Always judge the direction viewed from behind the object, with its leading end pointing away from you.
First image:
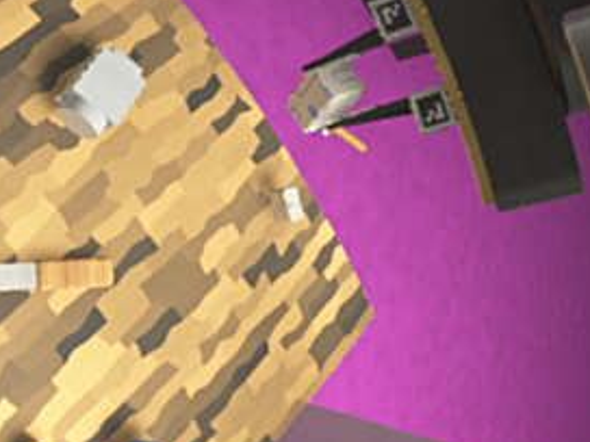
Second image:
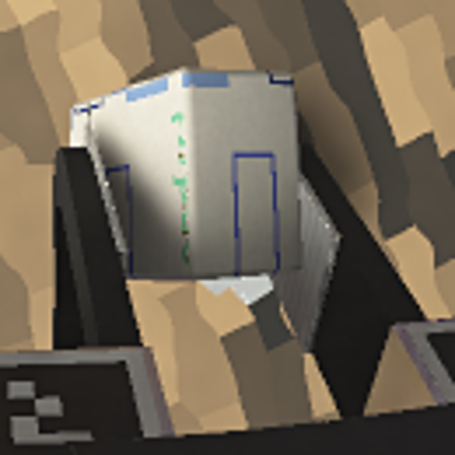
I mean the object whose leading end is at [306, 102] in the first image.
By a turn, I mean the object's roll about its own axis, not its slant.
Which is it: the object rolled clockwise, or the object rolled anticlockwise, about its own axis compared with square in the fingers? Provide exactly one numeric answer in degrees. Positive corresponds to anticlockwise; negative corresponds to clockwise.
-19
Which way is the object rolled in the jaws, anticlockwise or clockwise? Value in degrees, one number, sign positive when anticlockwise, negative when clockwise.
-19
